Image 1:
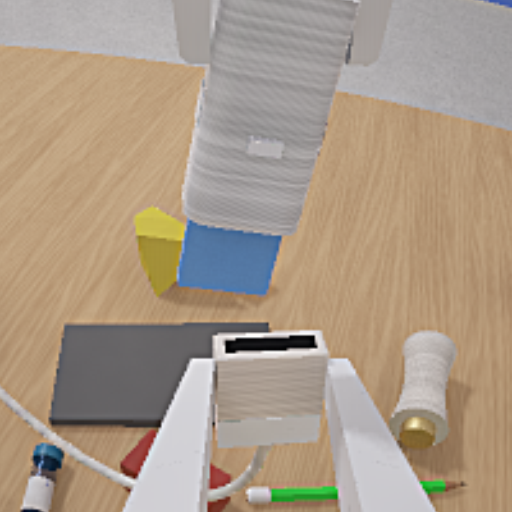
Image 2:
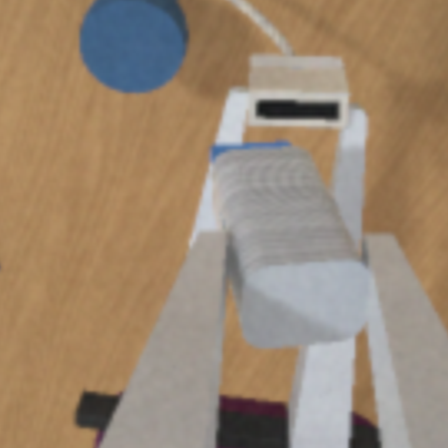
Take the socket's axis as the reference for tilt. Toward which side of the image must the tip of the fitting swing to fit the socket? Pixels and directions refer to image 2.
Right

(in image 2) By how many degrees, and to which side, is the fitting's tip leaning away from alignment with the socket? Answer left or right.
10 degrees, left

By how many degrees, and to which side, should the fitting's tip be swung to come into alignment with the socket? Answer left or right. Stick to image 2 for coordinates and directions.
10 degrees, right

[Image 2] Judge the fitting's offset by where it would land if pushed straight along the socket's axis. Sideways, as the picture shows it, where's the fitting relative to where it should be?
Too far left

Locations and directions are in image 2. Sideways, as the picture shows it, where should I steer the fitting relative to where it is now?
Further right

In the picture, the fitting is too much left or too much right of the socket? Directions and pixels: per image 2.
Too much left

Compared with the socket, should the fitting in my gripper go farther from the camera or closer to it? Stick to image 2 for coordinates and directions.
It should go closer to the camera.

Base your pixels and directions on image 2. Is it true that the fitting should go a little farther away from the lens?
No

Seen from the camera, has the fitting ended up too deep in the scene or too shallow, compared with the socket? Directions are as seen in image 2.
Too deep
